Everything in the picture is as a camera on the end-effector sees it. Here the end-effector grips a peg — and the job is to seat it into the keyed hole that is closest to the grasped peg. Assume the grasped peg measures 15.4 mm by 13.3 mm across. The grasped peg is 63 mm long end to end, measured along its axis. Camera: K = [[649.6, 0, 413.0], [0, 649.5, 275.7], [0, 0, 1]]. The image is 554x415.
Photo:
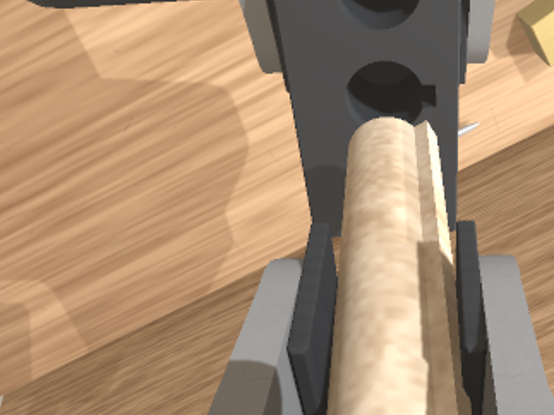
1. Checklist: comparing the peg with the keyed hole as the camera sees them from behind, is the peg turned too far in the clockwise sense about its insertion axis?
No
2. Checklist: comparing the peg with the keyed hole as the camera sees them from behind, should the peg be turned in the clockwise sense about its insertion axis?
Yes
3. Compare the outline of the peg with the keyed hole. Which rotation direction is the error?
Counterclockwise
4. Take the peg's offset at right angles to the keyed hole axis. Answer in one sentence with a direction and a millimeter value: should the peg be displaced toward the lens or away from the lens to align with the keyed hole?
It should be displaced 3.6 mm toward the lens.
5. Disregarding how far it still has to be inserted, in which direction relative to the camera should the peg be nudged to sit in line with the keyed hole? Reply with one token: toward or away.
toward
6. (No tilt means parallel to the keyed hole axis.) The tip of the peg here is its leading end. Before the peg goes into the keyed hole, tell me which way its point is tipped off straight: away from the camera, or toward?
Away
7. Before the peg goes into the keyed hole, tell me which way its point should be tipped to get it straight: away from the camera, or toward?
Toward
